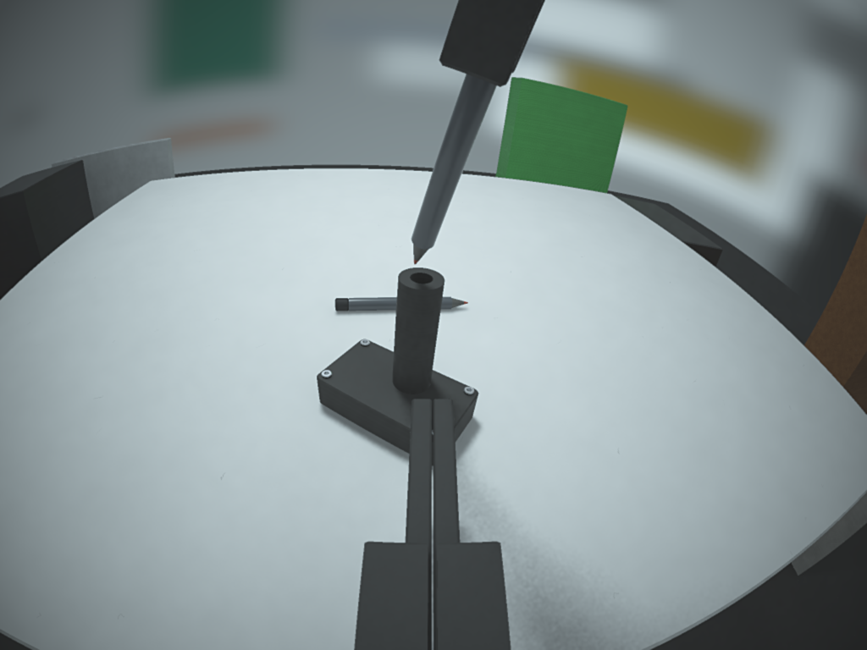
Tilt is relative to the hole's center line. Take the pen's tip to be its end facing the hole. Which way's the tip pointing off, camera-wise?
Away from the camera.
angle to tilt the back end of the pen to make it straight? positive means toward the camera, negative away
-19.3°
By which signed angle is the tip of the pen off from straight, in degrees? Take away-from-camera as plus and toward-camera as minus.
+19.3°
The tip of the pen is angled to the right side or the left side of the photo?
It is angled to the left side.
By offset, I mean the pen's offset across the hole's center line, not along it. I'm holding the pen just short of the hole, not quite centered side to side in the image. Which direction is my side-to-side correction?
Rightward.
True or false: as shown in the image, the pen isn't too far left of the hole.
False
